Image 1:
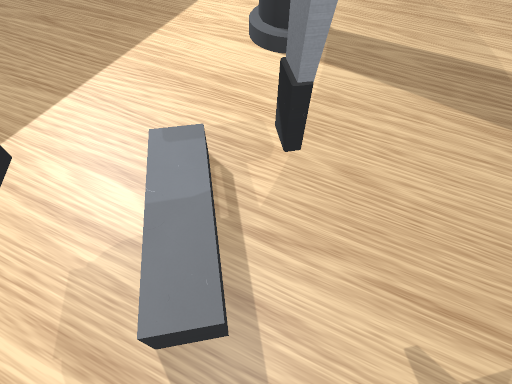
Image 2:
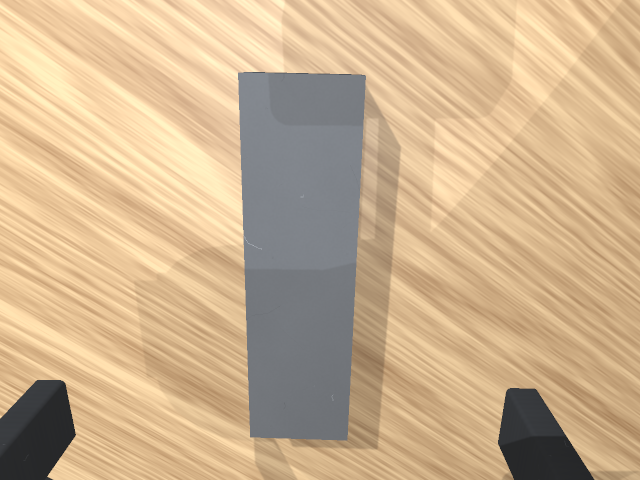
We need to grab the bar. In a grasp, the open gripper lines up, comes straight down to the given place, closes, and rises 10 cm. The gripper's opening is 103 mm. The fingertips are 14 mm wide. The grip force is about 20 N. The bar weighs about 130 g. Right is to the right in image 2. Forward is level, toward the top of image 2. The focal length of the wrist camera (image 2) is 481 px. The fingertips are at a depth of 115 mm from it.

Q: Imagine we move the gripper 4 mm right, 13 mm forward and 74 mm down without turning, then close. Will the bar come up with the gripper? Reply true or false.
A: true

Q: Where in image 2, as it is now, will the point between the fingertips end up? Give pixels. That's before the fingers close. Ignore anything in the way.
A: [311, 252]

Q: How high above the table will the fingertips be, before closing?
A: 7 mm
